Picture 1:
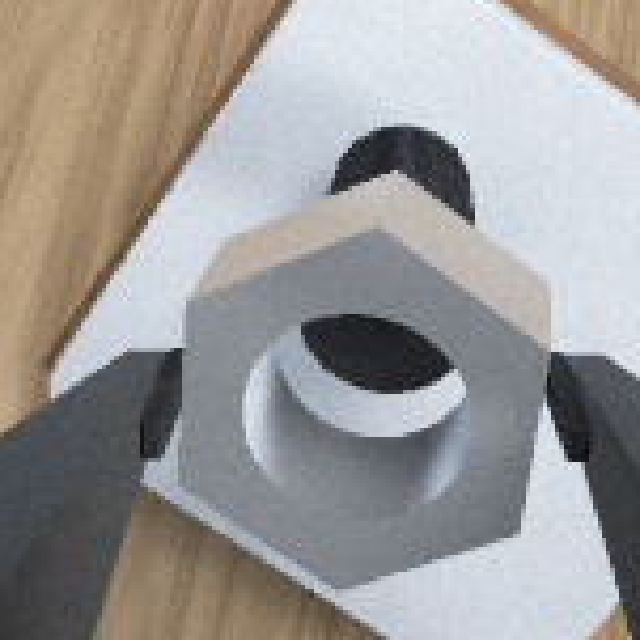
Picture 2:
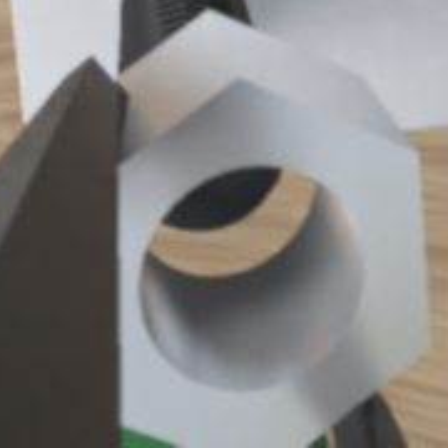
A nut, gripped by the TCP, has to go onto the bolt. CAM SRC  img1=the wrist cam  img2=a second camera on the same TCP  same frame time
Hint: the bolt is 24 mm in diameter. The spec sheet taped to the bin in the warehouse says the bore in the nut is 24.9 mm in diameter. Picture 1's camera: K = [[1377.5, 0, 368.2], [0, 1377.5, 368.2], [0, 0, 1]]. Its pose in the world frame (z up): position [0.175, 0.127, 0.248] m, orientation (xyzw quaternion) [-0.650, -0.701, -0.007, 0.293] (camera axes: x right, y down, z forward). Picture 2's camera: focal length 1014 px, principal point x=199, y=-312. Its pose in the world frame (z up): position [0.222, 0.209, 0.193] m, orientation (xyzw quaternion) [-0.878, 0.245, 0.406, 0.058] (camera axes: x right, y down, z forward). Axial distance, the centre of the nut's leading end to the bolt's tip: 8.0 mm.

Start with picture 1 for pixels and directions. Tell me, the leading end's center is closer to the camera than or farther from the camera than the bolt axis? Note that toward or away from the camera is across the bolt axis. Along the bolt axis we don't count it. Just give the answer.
Farther
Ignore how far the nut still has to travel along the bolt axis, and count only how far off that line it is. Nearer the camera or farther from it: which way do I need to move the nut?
Nearer the camera.
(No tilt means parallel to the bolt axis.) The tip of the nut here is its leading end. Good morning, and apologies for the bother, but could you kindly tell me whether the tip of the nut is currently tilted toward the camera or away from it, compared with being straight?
Toward
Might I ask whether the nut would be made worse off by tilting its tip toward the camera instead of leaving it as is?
Yes
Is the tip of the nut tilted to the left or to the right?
The tip is tilted to the right.
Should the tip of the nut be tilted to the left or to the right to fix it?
The tip should be tilted to the left.
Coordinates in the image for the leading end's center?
x=376, y=345
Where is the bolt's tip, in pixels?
x=389, y=311
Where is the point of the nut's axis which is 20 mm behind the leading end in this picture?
x=357, y=419
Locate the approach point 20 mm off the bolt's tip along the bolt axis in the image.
x=383, y=368
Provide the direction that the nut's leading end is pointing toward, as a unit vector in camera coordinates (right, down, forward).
[0.11, -0.41, 0.90]
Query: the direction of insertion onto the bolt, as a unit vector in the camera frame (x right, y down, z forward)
[0.05, -0.36, 0.93]
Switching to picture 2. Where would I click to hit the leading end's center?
x=221, y=180
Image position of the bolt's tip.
x=200, y=151
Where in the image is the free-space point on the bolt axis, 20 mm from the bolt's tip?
x=211, y=236
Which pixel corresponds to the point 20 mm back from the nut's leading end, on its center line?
x=252, y=276
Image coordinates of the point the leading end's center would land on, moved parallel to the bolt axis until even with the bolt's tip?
x=216, y=149
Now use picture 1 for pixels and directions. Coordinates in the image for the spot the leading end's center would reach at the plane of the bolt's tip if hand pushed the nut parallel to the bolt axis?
x=379, y=324
